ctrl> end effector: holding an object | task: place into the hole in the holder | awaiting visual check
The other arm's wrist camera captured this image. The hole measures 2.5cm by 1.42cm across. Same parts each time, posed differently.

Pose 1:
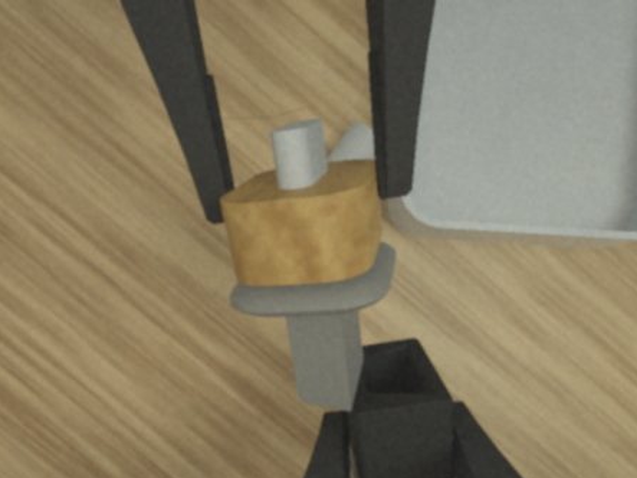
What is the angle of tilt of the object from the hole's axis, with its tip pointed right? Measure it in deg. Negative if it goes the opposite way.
0
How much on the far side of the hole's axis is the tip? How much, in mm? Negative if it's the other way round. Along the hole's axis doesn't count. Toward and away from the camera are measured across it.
-8
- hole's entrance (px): [389, 371]
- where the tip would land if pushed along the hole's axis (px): [332, 392]
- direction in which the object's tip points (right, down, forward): [0.13, 0.89, 0.44]

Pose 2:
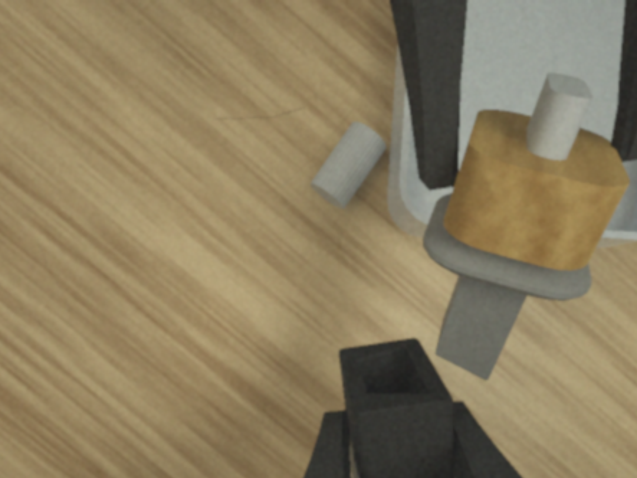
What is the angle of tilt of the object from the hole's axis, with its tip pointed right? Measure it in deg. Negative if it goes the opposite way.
-17
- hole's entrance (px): [389, 371]
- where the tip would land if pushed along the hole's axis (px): [463, 367]
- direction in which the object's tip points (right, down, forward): [-0.14, 0.78, 0.61]

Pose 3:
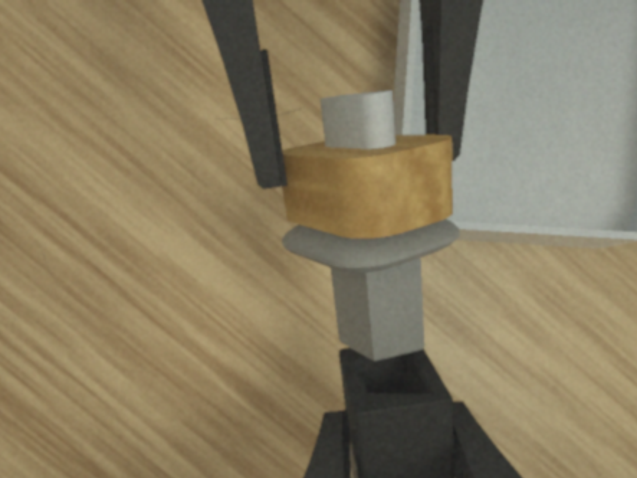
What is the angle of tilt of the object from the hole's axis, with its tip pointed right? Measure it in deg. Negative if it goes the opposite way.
0
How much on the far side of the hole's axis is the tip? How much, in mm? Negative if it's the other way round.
6
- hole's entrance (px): [389, 371]
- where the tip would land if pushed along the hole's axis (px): [377, 361]
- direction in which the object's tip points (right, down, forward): [0.13, 0.89, 0.44]

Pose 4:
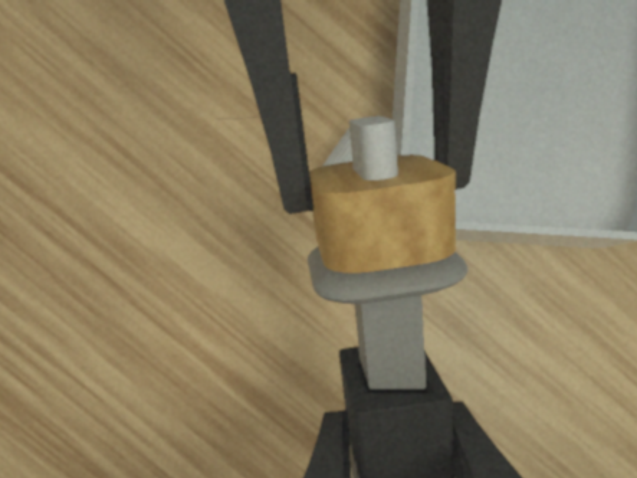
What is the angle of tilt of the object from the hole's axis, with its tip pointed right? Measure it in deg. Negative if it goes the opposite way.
0
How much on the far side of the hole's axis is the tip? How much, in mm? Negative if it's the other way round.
0
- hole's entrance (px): [389, 371]
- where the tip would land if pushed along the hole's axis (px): [389, 371]
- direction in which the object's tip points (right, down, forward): [0.13, 0.89, 0.44]

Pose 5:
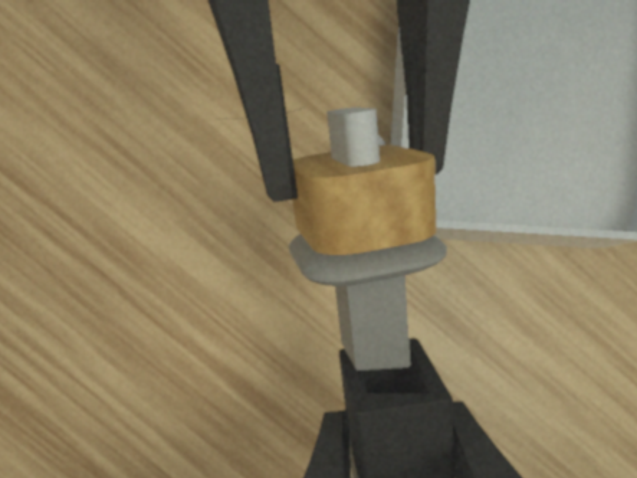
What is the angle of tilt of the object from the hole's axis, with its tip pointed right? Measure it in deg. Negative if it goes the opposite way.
0
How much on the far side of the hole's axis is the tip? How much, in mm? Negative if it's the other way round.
6
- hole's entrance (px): [389, 371]
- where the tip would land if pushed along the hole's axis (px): [372, 360]
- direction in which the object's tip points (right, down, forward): [0.13, 0.89, 0.44]

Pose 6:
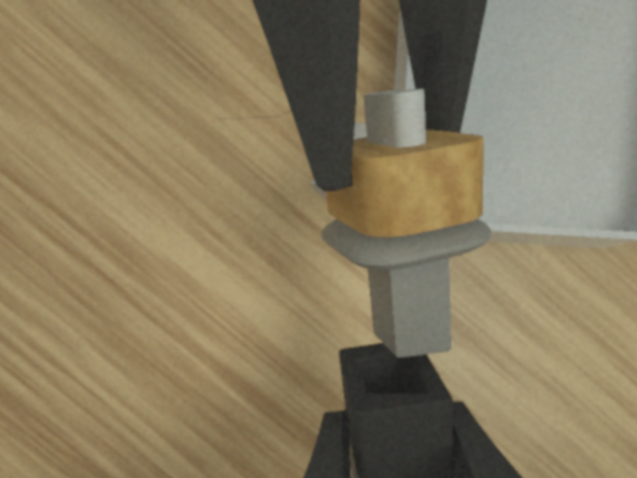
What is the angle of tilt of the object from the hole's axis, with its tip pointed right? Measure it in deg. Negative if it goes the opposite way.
0
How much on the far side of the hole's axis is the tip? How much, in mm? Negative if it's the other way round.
8
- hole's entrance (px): [389, 371]
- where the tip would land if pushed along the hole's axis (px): [408, 355]
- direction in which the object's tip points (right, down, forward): [0.13, 0.89, 0.44]

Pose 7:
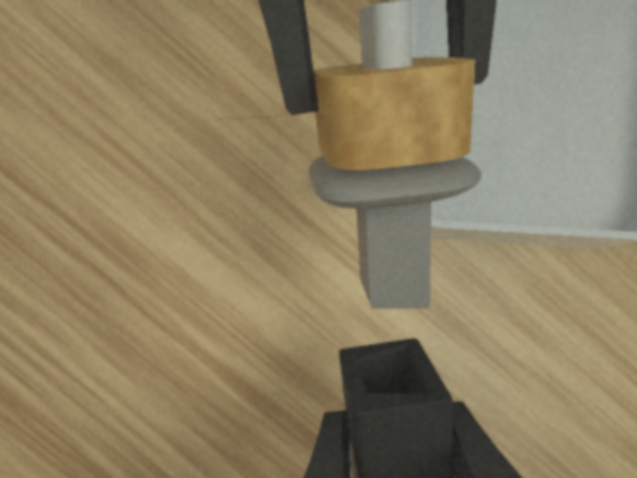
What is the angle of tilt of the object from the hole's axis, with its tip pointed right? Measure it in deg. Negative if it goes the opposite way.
-2
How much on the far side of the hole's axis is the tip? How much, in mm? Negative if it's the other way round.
3
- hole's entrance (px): [389, 371]
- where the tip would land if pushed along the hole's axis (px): [396, 365]
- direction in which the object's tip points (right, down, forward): [0.10, 0.86, 0.49]

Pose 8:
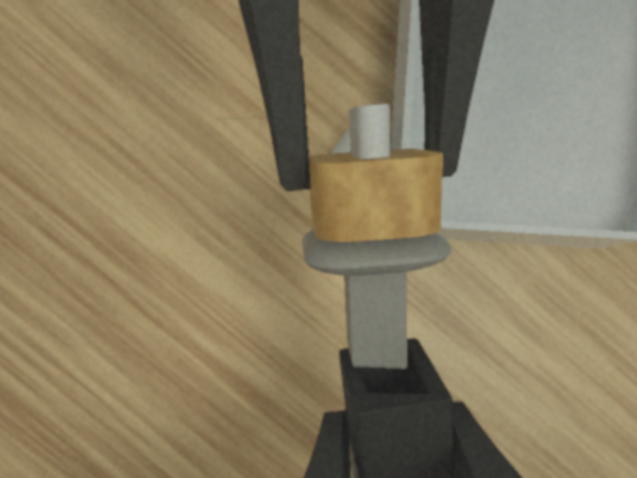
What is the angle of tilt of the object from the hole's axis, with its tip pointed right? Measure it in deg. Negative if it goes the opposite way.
-3
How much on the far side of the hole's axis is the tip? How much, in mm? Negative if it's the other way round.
6
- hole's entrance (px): [389, 371]
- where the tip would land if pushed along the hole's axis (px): [374, 361]
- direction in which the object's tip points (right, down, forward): [0.07, 0.92, 0.38]
